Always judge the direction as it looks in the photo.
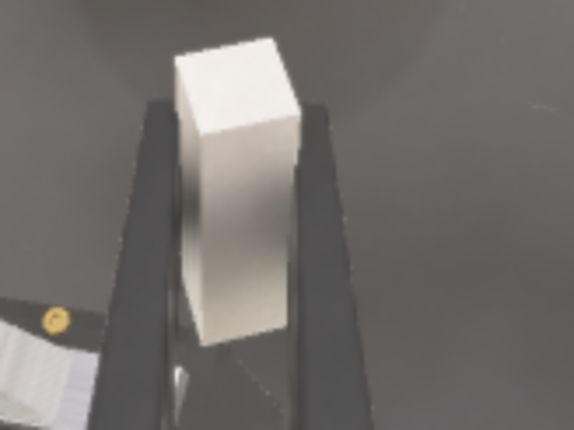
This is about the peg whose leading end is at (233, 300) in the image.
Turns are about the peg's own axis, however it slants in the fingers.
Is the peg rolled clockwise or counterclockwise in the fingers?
counterclockwise
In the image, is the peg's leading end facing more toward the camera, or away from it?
away
